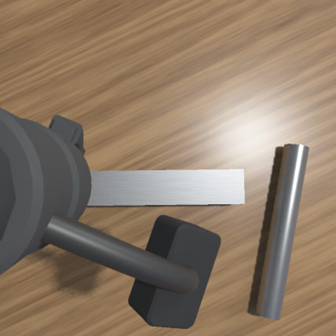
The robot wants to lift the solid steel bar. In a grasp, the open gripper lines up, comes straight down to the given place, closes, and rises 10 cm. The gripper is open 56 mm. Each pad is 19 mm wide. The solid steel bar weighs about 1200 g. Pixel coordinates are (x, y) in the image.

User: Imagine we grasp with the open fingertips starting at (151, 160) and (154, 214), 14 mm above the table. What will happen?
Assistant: It's held firmly, and lifts cleanly.
